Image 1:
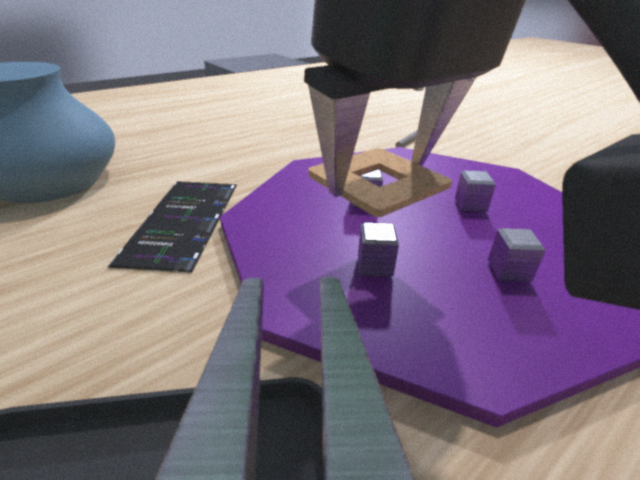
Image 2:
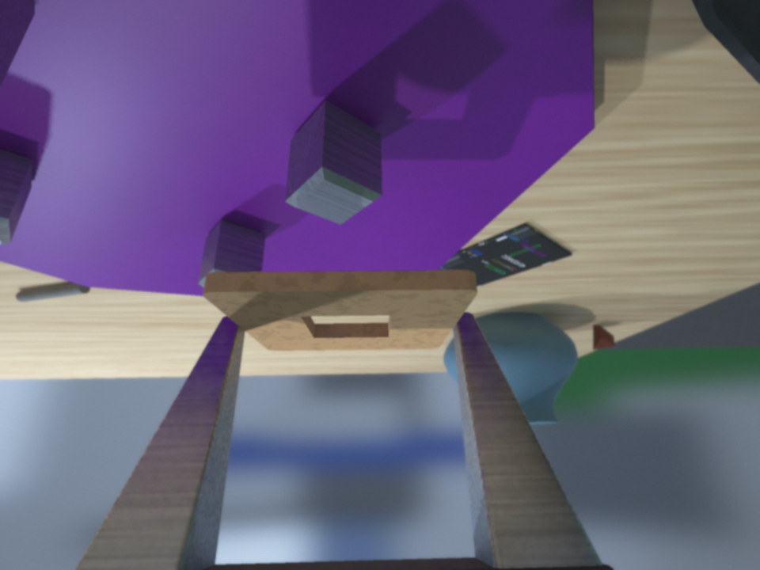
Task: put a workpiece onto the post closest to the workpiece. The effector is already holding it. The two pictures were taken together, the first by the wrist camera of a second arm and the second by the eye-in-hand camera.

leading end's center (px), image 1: [378, 181]
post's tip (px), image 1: [379, 231]
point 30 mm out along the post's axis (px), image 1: [385, 185]
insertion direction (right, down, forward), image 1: [-0.03, 0.82, 0.57]
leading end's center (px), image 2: [349, 311]
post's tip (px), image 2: [333, 204]
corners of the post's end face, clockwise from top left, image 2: [293, 206], [324, 179], [372, 201], [340, 224]
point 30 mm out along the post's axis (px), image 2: [329, 299]
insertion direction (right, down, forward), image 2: [-0.02, -0.93, 0.37]
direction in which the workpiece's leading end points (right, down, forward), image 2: [-0.02, -0.93, 0.37]
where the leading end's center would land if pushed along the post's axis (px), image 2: [350, 205]
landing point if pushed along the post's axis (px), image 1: [372, 233]
